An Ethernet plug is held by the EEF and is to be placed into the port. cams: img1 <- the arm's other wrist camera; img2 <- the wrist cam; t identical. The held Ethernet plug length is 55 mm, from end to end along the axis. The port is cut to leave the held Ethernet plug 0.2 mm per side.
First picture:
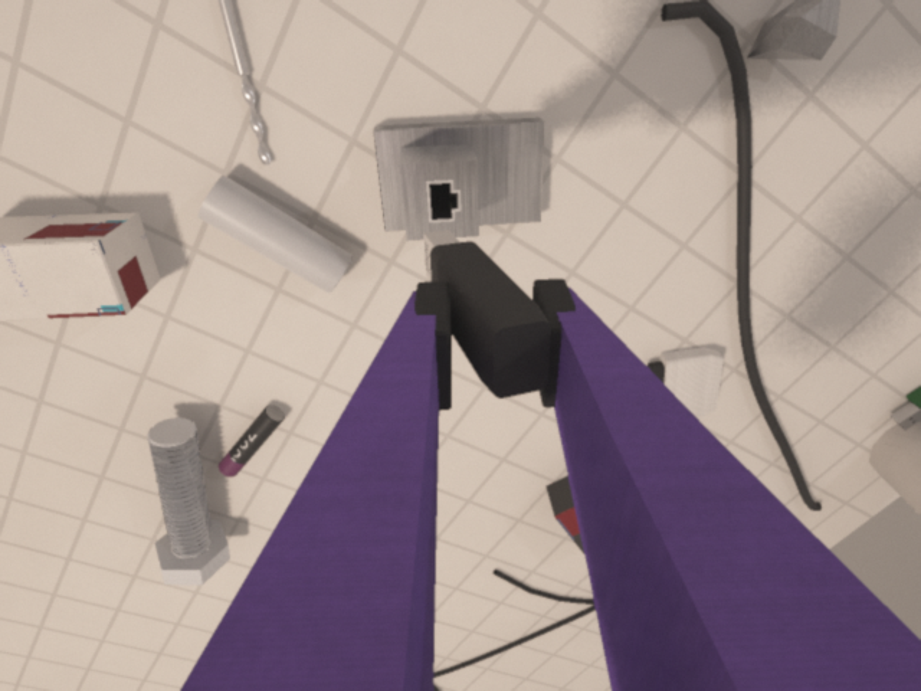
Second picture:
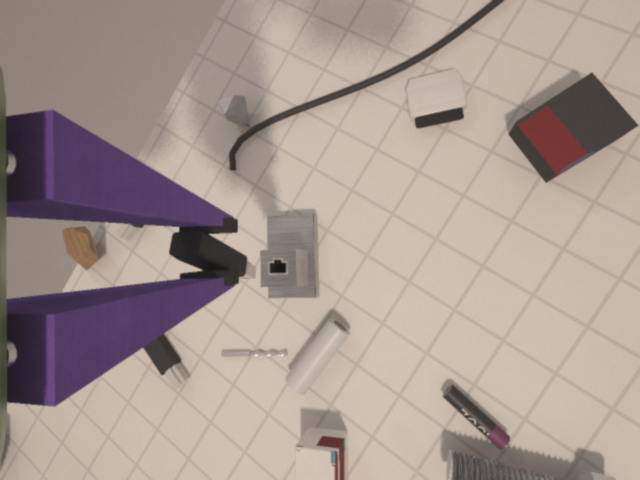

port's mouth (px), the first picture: [440, 201]
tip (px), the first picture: [437, 253]
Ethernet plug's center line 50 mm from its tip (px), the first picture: [510, 346]
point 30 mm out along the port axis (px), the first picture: [445, 232]
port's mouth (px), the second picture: [278, 268]
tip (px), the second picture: [246, 273]
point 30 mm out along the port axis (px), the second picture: [258, 267]
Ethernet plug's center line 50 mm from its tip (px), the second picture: [192, 246]
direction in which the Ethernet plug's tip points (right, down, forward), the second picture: [0.27, 0.31, 0.91]
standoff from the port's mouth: 45 mm
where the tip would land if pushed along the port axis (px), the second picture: [278, 272]
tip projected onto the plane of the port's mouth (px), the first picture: [431, 202]
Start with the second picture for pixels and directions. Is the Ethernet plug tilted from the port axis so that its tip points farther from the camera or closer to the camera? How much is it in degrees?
closer, 1°
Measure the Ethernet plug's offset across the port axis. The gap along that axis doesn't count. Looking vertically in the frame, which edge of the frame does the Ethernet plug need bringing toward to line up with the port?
The top edge
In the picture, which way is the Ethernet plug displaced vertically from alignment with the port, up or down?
Down
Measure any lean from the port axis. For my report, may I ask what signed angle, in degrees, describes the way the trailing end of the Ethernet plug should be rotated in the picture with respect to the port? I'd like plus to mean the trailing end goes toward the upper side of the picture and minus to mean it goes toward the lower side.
-13°
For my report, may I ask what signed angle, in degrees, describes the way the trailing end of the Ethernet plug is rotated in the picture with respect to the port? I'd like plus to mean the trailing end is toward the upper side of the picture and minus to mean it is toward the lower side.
+13°
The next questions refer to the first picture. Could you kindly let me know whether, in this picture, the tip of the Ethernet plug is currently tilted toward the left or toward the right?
The tip is tilted toward the left.
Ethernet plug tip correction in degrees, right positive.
13
